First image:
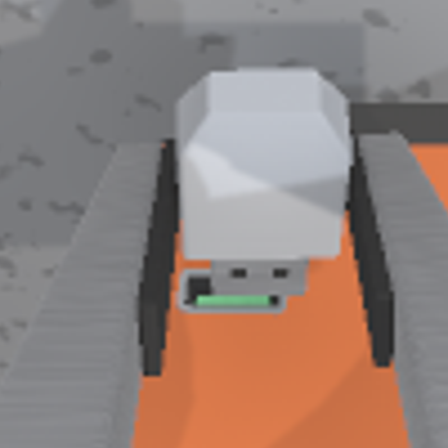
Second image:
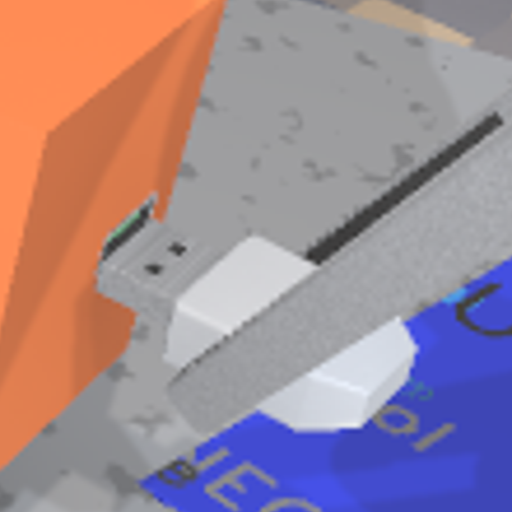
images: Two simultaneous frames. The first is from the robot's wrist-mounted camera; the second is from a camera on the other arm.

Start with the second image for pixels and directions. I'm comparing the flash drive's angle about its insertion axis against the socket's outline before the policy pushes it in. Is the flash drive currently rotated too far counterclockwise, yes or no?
Yes.
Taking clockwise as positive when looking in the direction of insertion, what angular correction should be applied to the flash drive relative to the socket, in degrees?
5°
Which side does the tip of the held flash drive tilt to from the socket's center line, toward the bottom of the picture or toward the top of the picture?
up
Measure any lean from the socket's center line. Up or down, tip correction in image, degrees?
Down 2°
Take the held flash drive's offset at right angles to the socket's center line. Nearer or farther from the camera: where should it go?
farther
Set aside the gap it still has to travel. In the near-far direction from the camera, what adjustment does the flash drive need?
Move it farther from the camera.
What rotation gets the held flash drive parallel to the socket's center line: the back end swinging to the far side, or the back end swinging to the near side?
far side
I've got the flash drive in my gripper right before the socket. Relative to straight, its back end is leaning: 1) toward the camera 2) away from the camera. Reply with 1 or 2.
1
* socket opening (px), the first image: (232, 291)
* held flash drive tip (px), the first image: (258, 282)
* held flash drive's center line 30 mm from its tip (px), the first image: (263, 134)
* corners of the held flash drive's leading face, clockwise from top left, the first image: (211, 268), (303, 266), (305, 296), (211, 297)
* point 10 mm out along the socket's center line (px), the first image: (227, 247)
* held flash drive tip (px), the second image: (123, 254)
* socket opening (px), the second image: (126, 234)
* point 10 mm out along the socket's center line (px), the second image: (196, 266)
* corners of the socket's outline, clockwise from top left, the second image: (107, 239), (153, 198), (144, 230), (98, 271)
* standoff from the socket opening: 1.5 mm
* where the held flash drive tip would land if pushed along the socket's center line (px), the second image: (112, 249)
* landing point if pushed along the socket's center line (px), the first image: (258, 288)
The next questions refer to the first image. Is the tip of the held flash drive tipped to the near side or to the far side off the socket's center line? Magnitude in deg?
far side, 1°
